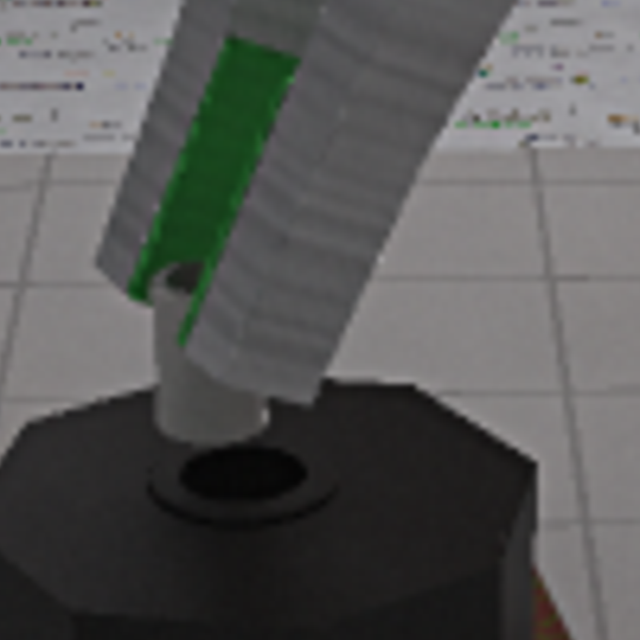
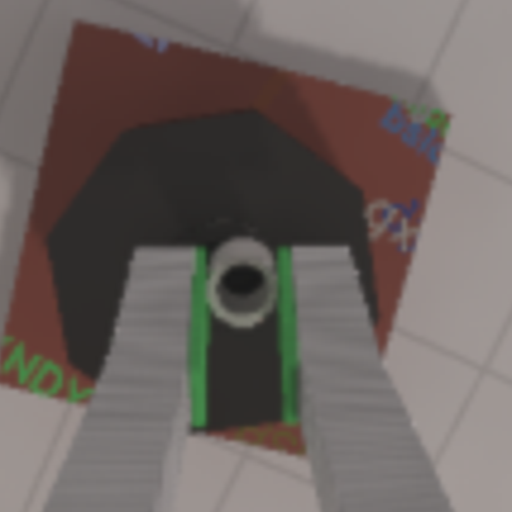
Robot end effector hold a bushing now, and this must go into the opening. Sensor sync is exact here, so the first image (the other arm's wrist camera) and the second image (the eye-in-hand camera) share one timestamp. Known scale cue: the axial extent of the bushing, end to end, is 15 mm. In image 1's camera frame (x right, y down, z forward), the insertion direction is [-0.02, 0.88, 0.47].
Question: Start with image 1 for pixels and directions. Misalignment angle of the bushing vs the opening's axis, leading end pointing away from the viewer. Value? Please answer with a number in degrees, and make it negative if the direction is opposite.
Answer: 0
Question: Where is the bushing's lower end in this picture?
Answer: [212, 420]
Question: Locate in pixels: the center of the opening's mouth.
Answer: [243, 473]
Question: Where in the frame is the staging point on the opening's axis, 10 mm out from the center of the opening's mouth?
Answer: [239, 379]
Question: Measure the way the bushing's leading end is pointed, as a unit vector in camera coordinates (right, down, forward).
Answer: [-0.02, 0.88, 0.47]
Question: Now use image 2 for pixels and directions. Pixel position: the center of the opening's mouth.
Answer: [224, 277]
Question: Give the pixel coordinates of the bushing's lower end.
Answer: [242, 272]
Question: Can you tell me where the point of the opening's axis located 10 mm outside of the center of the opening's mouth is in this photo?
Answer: [223, 289]
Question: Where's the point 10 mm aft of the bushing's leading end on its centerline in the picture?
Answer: [242, 283]
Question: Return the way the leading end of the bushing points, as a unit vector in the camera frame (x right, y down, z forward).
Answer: [-0.01, -0.22, 0.98]
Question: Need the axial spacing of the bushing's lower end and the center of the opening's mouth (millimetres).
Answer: 4.8 mm
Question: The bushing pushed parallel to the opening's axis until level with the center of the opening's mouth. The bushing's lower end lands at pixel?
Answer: [242, 266]
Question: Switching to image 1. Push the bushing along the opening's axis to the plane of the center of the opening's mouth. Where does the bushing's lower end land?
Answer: [214, 465]
